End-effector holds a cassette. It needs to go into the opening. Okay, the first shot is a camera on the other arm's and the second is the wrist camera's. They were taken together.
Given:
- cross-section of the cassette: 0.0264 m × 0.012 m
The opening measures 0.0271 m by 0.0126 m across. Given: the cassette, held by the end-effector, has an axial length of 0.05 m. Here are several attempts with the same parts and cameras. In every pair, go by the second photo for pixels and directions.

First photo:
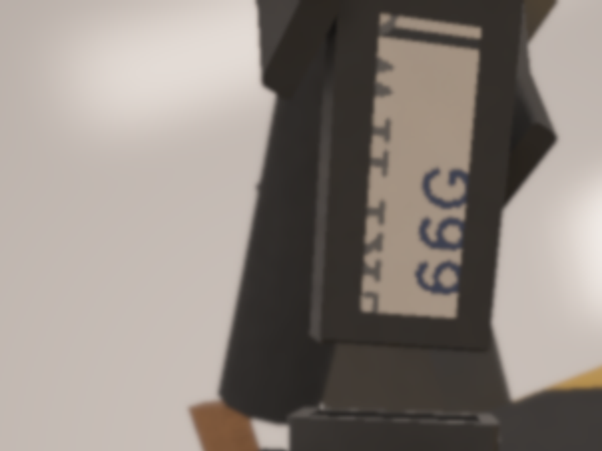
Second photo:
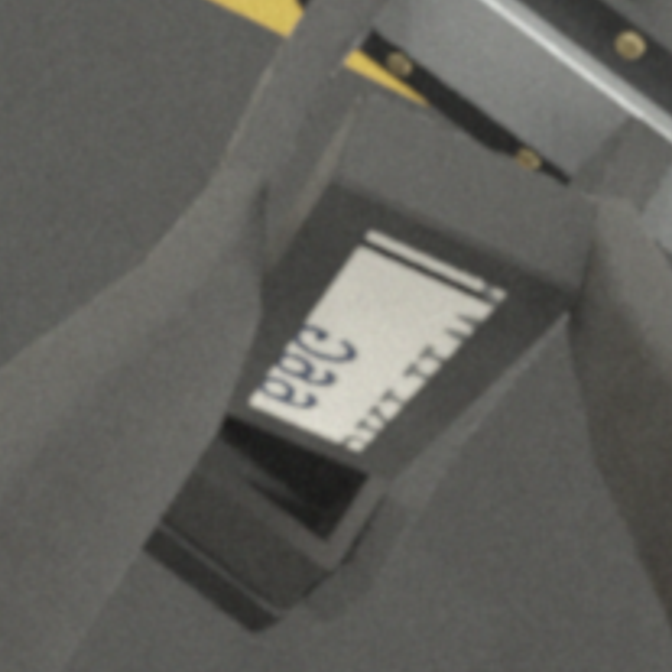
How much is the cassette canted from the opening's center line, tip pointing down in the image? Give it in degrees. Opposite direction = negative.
3

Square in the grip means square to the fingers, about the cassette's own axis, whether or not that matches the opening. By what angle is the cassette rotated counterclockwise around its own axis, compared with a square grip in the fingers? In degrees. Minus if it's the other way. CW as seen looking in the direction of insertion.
-11

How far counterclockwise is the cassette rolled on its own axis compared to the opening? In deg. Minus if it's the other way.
15

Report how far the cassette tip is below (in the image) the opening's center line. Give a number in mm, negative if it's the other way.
-1.8

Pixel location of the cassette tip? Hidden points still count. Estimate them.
(305,401)

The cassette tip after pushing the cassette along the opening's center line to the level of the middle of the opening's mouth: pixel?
(276,431)

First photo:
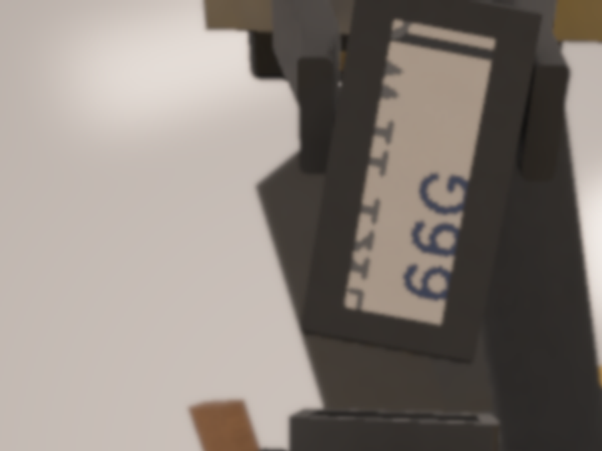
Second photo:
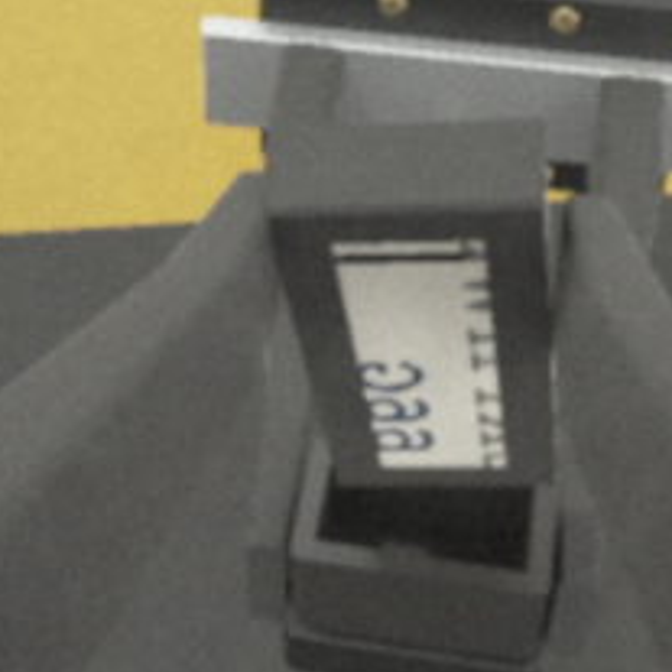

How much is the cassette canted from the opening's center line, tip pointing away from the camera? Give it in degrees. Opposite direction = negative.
1

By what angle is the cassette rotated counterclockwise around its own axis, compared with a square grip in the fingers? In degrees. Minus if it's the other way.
0

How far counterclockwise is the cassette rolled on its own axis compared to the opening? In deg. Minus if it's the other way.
4

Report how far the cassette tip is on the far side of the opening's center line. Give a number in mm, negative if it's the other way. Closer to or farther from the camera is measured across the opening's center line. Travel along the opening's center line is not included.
3.5

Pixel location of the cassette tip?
(449,445)

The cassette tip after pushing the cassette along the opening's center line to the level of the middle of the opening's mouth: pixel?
(444,490)

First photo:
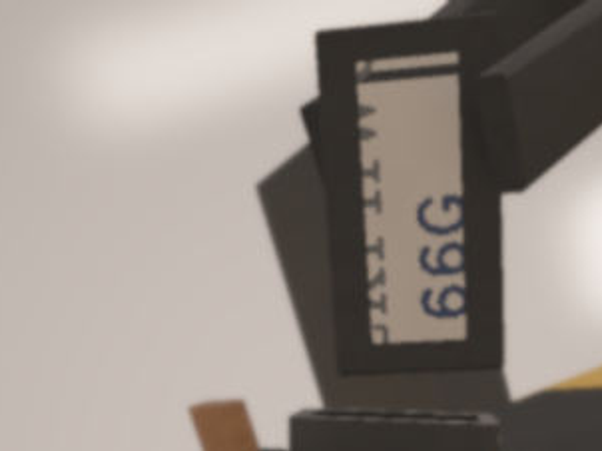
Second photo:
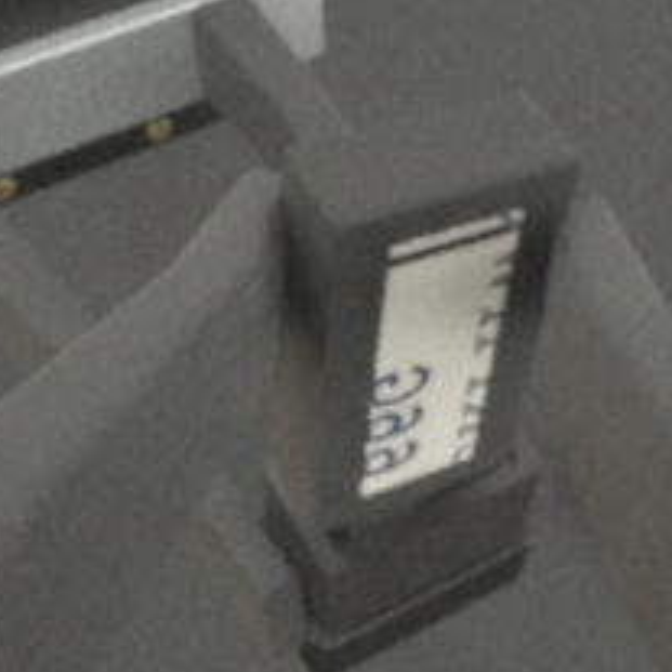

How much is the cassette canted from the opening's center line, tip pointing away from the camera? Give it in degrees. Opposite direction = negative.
-7

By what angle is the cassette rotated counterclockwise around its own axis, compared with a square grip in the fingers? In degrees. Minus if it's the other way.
31

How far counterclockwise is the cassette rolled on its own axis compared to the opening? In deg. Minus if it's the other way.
-4

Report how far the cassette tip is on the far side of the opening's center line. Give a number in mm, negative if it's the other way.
-4.5

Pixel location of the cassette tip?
(390,463)

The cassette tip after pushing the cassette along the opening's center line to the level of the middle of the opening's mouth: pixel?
(386,493)

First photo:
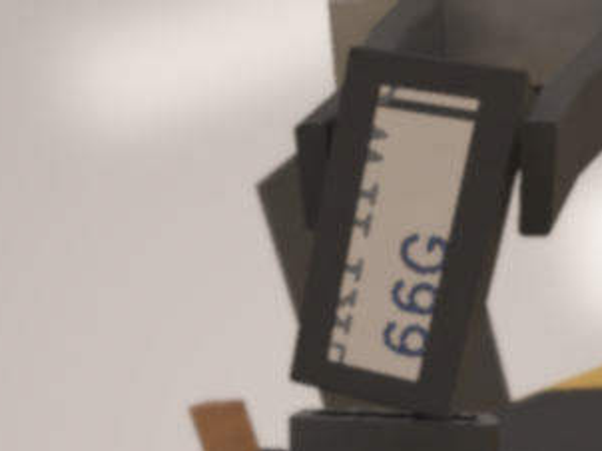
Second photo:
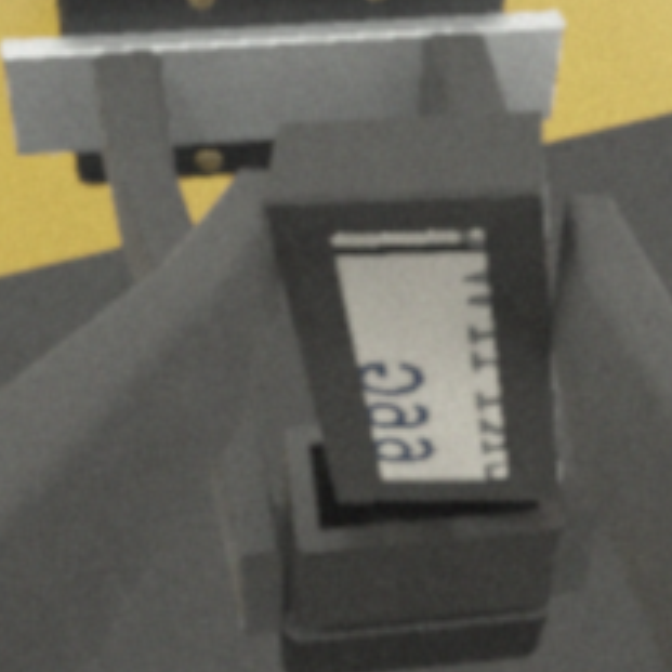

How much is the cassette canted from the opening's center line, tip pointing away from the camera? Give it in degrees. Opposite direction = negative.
0

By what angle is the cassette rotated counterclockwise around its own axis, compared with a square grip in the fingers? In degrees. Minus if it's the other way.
0

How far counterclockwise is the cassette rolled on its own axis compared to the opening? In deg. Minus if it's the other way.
-12

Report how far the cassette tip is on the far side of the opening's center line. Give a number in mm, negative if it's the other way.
1.1

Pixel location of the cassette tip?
(450,461)

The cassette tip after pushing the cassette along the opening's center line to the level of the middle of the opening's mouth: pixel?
(448,473)

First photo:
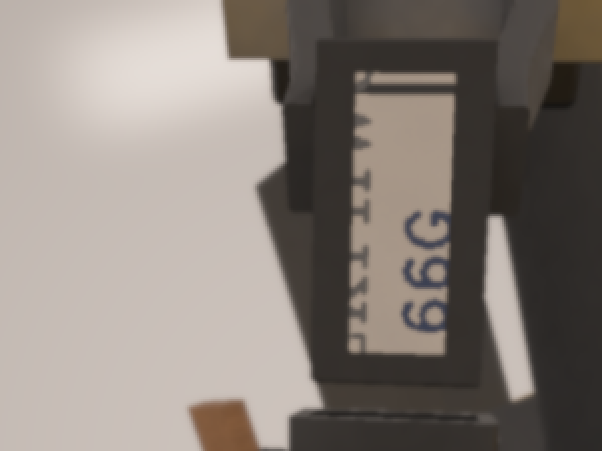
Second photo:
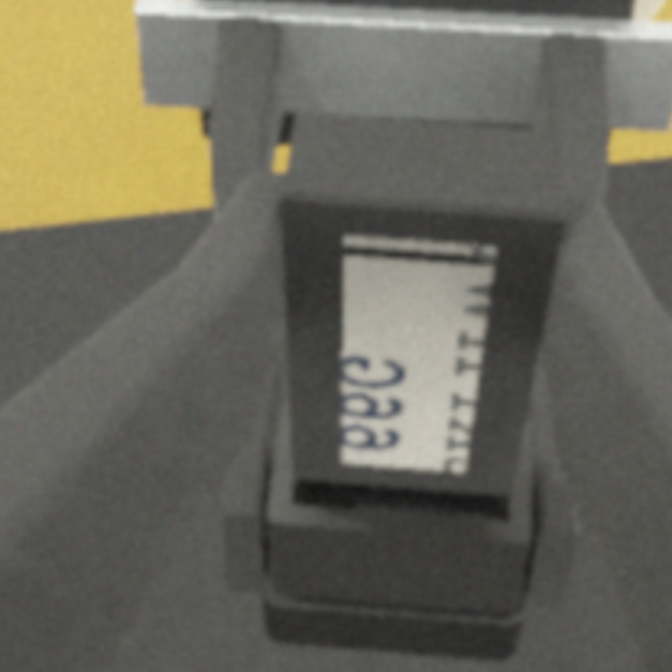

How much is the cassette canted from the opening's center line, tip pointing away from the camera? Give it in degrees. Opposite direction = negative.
0

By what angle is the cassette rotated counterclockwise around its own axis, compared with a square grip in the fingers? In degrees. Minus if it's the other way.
0

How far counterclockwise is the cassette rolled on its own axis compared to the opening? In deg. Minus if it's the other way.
0

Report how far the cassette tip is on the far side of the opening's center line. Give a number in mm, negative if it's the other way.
0.0

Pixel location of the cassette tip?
(404,447)

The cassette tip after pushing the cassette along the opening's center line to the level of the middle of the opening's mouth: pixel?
(403,469)

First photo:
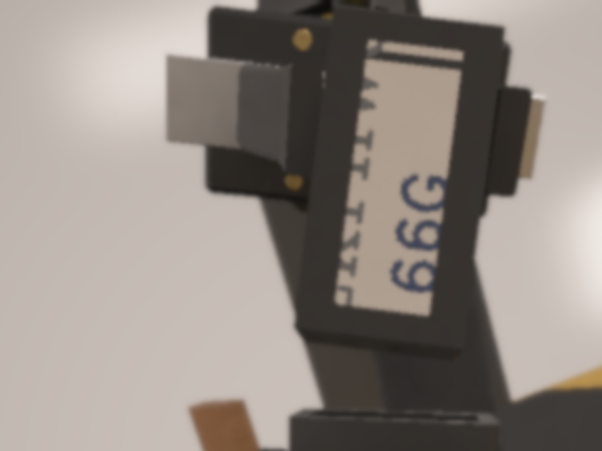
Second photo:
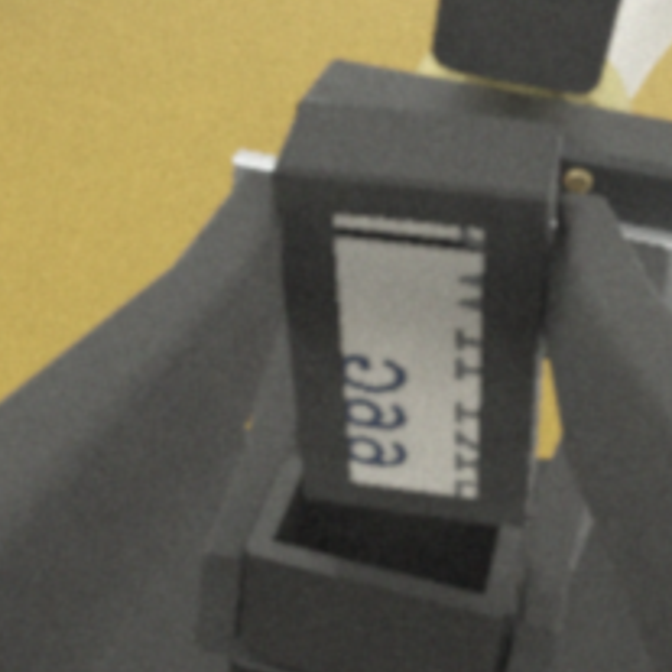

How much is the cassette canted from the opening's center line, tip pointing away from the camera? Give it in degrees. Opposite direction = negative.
8

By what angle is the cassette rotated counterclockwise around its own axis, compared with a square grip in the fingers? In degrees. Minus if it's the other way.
-7

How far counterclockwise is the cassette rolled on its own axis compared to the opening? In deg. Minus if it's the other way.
3

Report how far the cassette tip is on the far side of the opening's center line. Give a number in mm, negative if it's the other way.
-0.6

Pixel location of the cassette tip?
(422,476)

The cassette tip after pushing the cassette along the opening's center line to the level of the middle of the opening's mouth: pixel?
(413,539)
